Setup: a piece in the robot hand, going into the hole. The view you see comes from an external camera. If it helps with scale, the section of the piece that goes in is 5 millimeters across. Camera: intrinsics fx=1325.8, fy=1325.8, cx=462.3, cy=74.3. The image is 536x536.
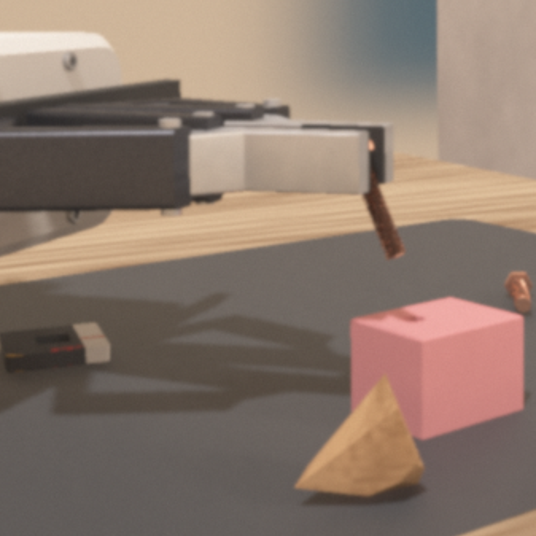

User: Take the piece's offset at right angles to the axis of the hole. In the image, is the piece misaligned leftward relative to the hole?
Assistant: Yes
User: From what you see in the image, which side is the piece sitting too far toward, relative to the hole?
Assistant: The left
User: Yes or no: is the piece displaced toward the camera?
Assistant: Yes
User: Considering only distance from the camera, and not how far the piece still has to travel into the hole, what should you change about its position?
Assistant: Move it farther from the camera
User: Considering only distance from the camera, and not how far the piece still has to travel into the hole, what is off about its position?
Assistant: It is too close to the camera
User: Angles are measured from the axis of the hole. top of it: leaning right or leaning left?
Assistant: left
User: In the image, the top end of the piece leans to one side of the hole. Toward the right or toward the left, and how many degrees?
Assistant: Toward the left, 21°
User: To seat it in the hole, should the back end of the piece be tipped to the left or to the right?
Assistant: right
